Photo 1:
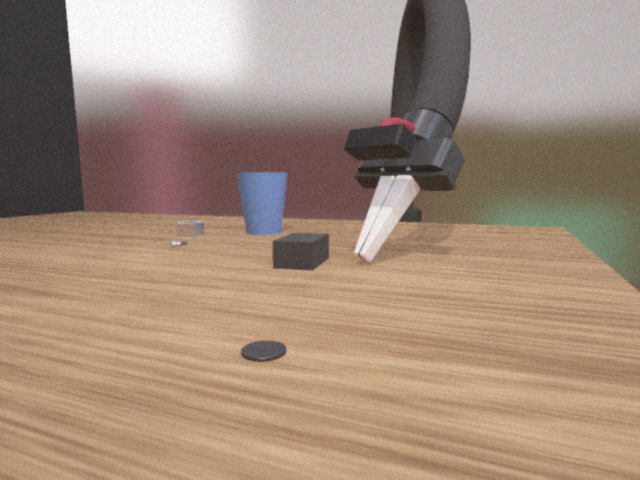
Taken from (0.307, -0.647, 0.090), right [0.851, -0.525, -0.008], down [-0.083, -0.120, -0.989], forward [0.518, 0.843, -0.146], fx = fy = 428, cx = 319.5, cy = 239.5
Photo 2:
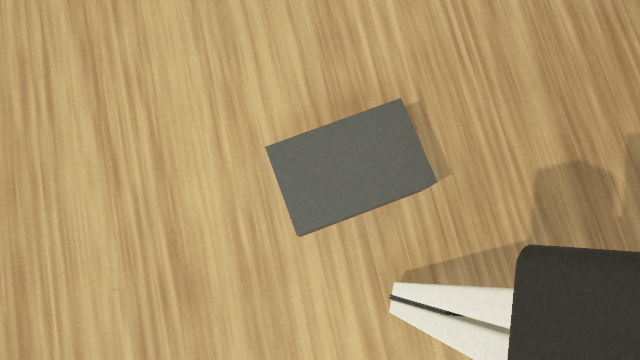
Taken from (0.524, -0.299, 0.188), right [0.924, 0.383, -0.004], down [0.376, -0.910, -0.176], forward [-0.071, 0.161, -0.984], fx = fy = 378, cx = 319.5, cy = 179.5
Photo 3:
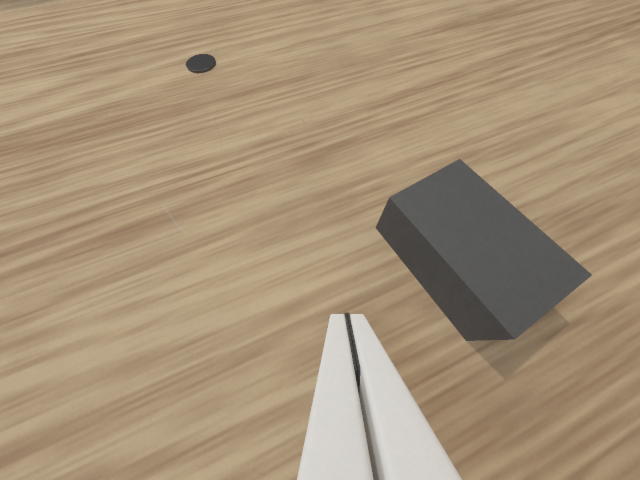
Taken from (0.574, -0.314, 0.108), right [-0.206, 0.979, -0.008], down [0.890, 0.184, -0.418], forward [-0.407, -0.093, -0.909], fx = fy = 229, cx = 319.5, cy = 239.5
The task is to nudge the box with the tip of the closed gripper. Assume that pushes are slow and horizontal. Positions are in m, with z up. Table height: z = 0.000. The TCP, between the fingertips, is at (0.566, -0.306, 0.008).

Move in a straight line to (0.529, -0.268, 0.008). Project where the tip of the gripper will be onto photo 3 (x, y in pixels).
(440, 262)

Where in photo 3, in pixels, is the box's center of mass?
(462, 246)

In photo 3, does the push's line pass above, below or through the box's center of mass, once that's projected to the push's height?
Through it

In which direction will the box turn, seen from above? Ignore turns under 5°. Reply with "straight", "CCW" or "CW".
straight

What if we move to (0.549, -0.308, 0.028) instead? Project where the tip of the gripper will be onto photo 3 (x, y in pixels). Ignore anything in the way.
(353, 274)
